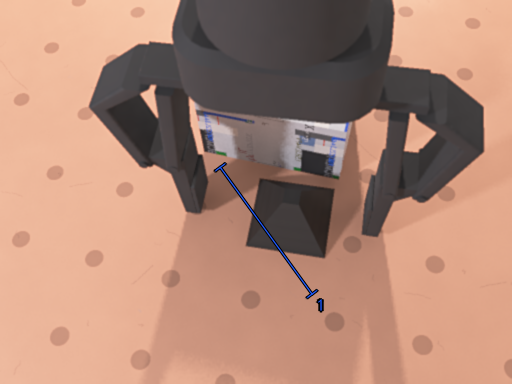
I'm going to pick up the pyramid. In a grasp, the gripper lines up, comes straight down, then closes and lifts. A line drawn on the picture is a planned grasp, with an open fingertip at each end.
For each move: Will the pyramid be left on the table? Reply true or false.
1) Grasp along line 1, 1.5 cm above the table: true
